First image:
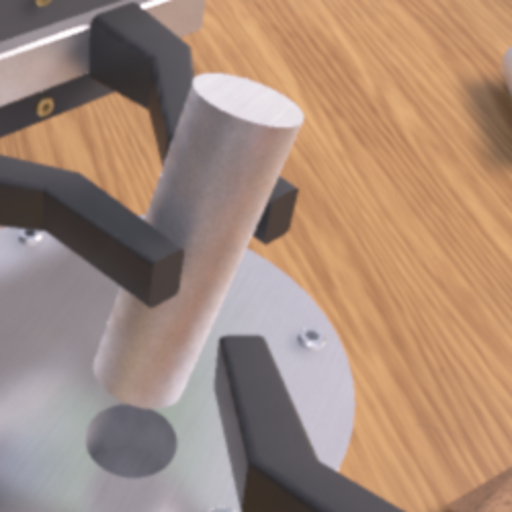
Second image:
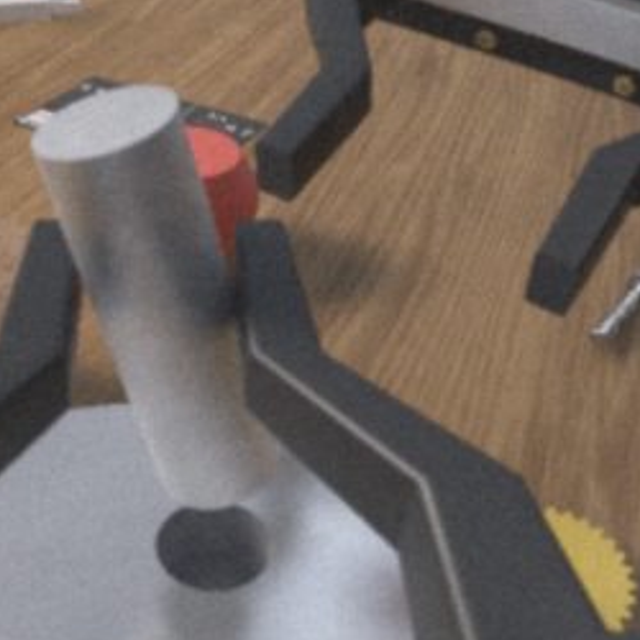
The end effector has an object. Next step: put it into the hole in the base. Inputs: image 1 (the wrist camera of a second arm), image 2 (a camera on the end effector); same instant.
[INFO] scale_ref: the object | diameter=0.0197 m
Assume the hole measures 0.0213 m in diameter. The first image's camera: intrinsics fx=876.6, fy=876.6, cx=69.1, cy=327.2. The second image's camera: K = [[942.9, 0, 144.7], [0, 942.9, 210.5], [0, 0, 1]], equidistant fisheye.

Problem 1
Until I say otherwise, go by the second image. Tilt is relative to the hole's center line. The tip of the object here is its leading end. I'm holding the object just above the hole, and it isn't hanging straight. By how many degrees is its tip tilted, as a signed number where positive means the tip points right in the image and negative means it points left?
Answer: 16°

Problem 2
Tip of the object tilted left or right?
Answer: Right

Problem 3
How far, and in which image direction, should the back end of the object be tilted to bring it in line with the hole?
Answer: 16° to the right
